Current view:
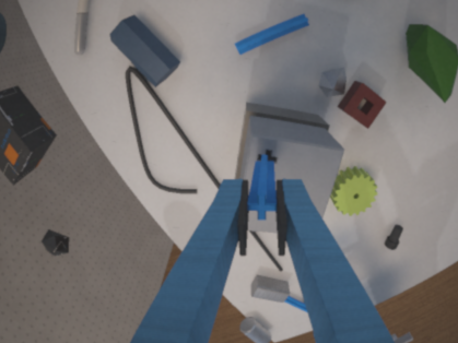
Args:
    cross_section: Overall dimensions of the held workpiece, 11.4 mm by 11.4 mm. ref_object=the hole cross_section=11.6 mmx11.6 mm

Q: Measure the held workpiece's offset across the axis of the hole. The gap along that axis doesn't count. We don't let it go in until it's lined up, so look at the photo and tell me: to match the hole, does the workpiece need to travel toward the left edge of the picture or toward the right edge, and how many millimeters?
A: Toward the right edge, 2 mm
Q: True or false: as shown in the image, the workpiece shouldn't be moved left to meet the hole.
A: True
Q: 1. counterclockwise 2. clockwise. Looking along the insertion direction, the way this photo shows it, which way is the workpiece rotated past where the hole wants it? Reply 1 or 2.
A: 1
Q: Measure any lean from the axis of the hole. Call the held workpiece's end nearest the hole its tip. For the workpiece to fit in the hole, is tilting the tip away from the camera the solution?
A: No
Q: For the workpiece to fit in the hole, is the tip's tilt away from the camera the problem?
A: Yes
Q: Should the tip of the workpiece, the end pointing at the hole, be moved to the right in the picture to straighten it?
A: No
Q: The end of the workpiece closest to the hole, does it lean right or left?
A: It leans right.
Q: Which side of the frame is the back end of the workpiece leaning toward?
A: Left
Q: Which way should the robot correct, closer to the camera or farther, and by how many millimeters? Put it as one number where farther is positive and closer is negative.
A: -2 mm
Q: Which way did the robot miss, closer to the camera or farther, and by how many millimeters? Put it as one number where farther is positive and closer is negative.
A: +2 mm
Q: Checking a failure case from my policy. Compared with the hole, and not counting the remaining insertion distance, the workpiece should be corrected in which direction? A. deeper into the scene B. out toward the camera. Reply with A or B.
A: B
